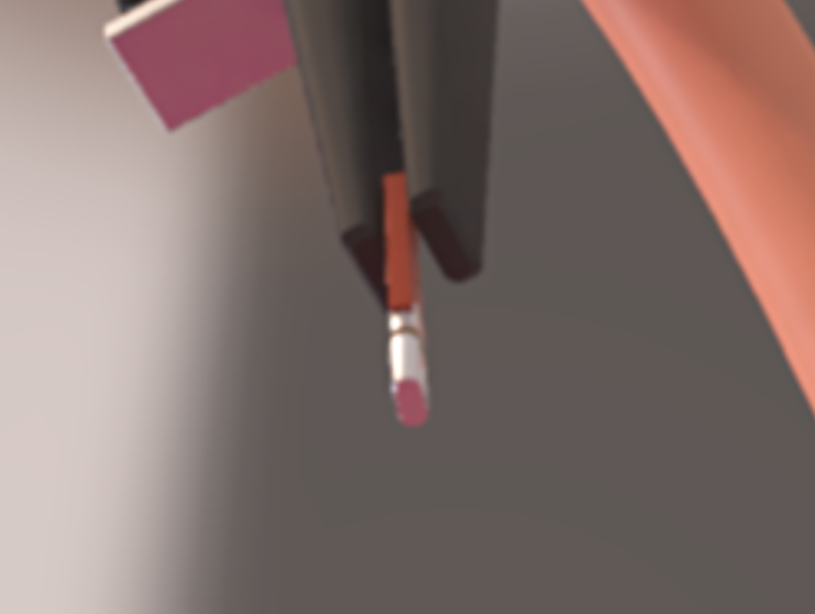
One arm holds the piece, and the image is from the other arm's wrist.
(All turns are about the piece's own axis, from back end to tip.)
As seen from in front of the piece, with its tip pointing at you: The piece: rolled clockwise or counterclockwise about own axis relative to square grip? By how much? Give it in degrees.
clockwise, 17 degrees
